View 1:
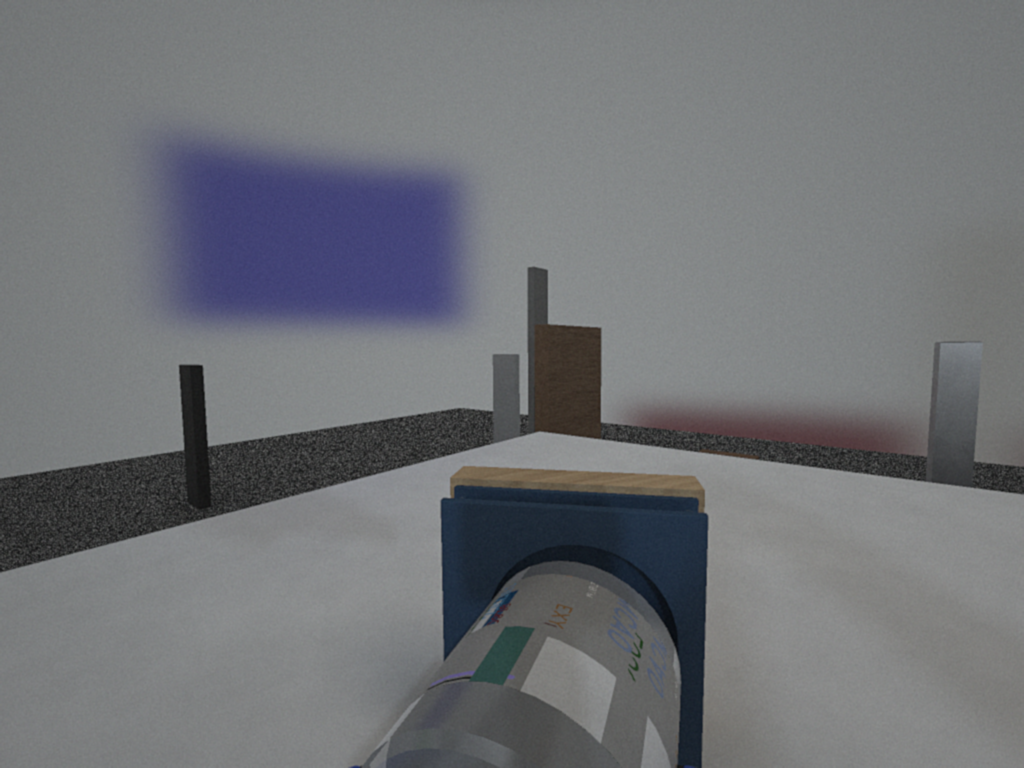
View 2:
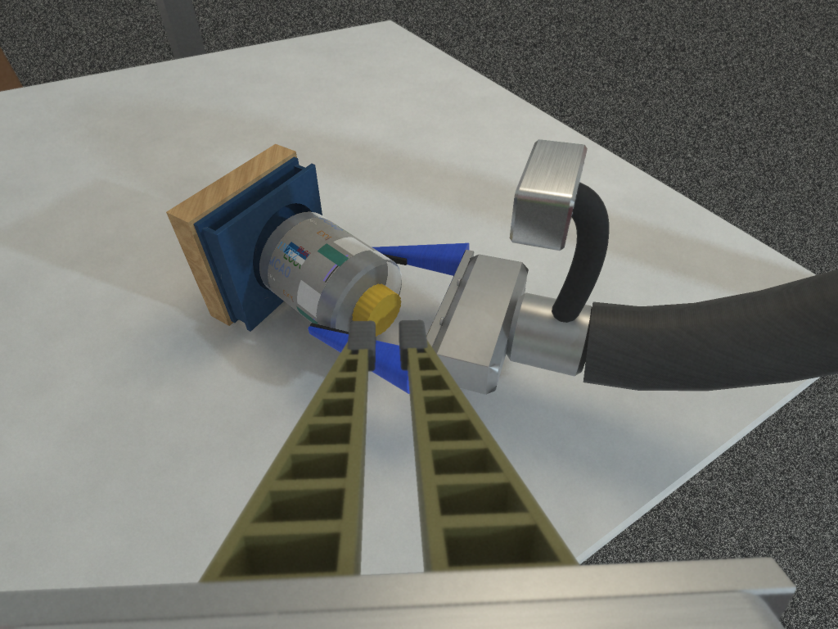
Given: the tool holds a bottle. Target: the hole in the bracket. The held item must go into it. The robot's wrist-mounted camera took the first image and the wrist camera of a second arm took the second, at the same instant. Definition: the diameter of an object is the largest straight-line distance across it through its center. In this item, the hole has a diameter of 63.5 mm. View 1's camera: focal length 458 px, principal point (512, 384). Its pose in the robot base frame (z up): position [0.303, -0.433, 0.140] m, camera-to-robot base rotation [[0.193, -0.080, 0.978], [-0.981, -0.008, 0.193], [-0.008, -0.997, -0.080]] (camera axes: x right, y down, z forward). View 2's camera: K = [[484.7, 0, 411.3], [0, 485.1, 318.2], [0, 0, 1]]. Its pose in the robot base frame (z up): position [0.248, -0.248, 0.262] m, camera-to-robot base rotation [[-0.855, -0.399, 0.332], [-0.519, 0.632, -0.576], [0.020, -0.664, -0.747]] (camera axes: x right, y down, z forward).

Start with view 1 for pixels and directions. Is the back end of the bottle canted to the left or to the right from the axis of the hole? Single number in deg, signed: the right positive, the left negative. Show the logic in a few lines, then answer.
Leading end at (578, 652)
30 mm back along its center line: (550, 725)
If it were straight, that would be at (572, 729)
The difference has a component of 22.2 px to the left
At about 3.99 px/mm, that's 22.2 / 3.99 = 5.6 mm
Its back end leans asin(5.6 / 30) = 11° that way, so its leading end points to the right
=> -11
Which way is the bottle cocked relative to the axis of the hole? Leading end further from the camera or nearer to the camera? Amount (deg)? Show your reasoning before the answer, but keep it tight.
If it were straight, the bottle would be seen about 35° from end-on
It's seen about 37° from end-on
Its back end leans 37 - 35 = 2° further from the camera, so its leading end points nearer to the camera
=> 2° nearer
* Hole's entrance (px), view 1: (579, 636)
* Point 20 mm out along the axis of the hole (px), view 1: (575, 678)
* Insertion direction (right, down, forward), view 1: [0.19, -0.08, 0.98]
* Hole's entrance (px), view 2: (287, 248)
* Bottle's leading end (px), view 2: (296, 252)
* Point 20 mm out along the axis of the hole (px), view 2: (310, 258)
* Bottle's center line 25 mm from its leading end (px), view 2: (320, 269)
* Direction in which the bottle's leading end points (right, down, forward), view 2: [-0.74, -0.51, 0.43]
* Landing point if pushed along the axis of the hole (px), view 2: (287, 248)
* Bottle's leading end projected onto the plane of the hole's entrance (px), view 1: (579, 637)
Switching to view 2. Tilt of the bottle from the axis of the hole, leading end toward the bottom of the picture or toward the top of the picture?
Up
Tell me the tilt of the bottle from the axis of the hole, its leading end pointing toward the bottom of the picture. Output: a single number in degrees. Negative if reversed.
-9
